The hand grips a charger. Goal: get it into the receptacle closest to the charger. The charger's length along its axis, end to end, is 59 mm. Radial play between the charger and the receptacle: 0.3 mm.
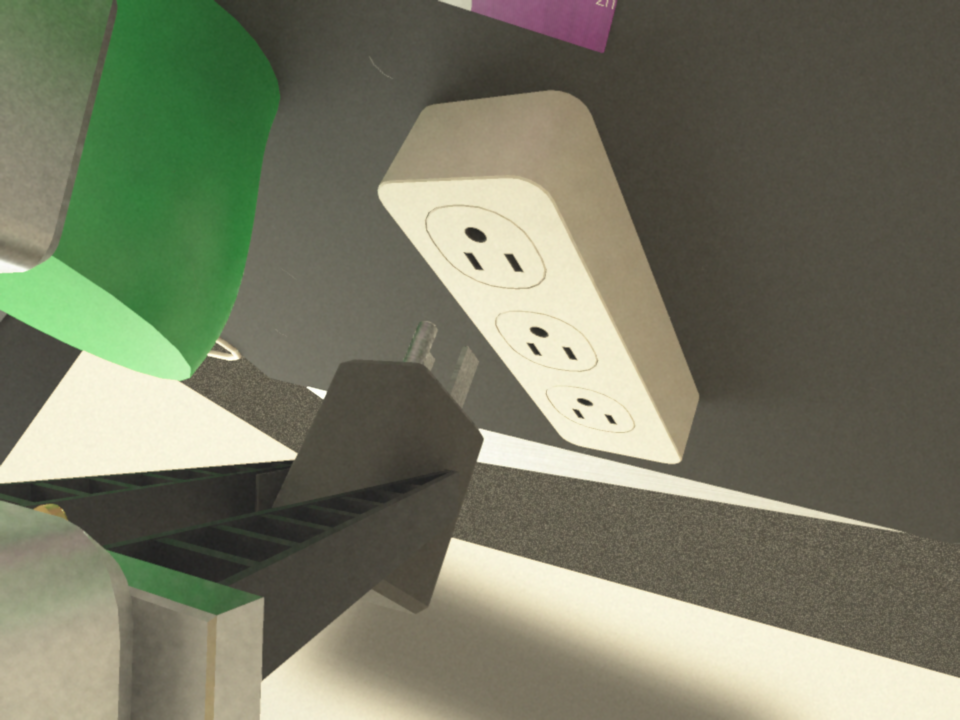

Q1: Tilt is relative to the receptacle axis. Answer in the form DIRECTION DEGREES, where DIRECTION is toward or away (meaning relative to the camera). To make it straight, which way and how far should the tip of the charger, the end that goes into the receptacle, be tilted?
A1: toward 5

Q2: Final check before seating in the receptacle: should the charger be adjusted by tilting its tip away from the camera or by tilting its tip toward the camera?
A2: It should be adjusted by tilting its tip 5° toward the camera.

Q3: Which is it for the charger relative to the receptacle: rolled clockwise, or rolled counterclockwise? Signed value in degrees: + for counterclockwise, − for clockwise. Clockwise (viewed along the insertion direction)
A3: -1

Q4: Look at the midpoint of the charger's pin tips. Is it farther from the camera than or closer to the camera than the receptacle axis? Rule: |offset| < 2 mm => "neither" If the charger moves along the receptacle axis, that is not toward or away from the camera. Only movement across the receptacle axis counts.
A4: Closer

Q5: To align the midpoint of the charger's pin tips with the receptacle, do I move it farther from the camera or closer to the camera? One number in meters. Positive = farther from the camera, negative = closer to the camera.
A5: 0.0033

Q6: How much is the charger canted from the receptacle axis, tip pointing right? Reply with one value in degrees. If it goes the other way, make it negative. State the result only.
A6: -3

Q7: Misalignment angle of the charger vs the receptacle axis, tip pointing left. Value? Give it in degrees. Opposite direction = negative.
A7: 3

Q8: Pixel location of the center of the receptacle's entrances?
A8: (485, 249)

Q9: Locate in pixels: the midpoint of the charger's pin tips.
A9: (439, 339)

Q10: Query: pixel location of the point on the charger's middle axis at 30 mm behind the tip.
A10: (394, 453)

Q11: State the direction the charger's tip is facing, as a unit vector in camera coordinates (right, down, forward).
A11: [0.30, -0.84, 0.46]

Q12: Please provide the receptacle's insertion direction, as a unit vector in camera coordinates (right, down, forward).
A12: [0.37, -0.84, 0.39]

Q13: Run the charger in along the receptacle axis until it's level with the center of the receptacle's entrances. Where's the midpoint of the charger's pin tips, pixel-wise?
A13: (485, 242)

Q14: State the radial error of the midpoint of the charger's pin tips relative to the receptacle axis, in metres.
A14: 0.0034 m
